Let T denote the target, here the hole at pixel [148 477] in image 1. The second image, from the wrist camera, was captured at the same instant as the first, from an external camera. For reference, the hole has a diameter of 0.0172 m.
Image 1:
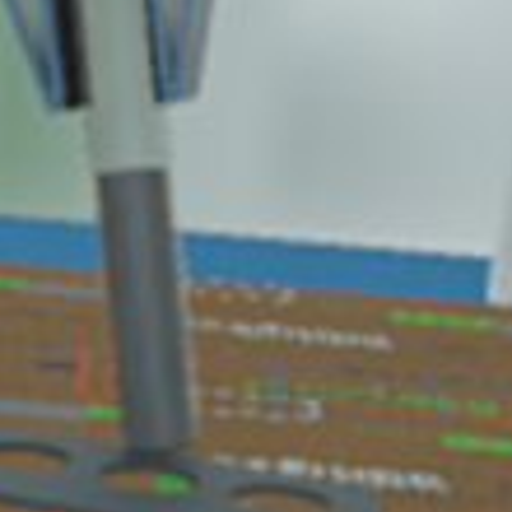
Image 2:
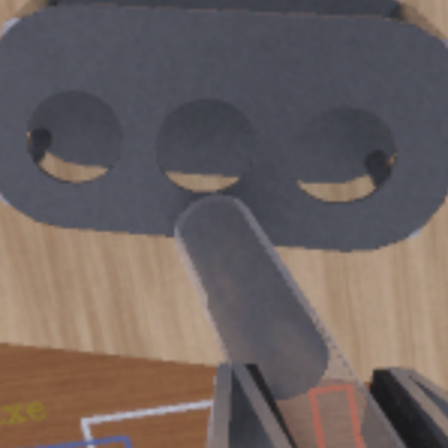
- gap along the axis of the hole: 1.4 mm
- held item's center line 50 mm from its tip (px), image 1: x=130, y=159
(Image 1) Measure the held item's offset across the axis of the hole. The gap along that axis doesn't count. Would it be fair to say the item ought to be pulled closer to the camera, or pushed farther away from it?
pulled
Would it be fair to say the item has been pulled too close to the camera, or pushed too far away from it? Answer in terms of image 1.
pushed
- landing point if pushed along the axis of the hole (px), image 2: x=213, y=227
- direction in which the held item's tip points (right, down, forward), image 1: [0.10, 0.98, 0.15]
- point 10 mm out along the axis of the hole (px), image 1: x=153, y=419
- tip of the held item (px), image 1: x=159, y=446
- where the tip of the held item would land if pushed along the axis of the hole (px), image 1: x=158, y=454
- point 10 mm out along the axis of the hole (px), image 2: x=204, y=164
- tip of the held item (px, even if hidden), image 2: x=213, y=230
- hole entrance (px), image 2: x=205, y=147
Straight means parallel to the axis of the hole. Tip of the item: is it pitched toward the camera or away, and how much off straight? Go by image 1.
Toward, 3°
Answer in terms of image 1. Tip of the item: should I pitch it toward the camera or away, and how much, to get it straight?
Away, 3°
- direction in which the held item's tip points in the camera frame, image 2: [0.01, -0.41, 0.91]
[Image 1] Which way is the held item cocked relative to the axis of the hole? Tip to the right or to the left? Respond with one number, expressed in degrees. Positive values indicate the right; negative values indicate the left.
11
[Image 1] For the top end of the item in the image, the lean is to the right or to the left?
left
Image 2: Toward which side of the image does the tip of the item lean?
Left
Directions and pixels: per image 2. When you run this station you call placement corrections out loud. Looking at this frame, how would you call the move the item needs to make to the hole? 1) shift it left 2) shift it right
1
